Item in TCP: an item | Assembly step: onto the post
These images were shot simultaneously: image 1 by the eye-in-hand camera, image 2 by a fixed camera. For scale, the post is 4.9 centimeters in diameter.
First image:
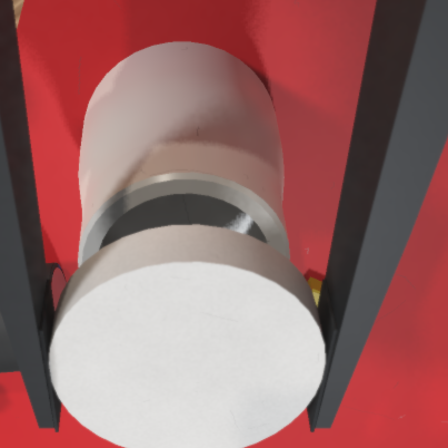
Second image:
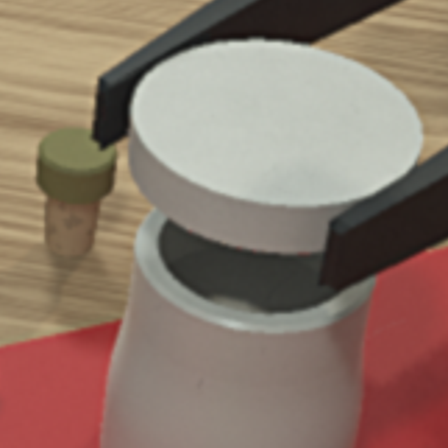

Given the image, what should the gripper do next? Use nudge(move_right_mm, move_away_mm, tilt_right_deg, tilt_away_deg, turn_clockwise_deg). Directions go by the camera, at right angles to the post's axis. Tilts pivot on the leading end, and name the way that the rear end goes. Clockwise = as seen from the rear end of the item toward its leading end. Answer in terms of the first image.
nudge(0.0, -0.4, 0, 0, 0)
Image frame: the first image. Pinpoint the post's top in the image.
[183, 269]
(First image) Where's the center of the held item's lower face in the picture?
[185, 333]
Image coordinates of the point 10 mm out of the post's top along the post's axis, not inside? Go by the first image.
[184, 297]
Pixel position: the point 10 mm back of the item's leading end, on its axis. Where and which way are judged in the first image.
[186, 367]
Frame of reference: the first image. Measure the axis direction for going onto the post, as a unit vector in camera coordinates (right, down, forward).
[0.00, -0.75, 0.66]
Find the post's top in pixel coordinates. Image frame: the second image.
[256, 251]
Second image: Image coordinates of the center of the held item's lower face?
[268, 166]
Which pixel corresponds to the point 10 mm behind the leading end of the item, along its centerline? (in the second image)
[275, 125]
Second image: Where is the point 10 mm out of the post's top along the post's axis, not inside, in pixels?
[262, 212]
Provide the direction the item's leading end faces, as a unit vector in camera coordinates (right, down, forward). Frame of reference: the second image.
[0.00, 0.79, 0.62]
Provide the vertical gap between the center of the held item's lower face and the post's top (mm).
21.4 mm
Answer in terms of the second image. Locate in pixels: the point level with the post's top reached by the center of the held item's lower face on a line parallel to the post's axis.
[254, 251]
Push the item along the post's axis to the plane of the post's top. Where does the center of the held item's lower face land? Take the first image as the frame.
[183, 270]
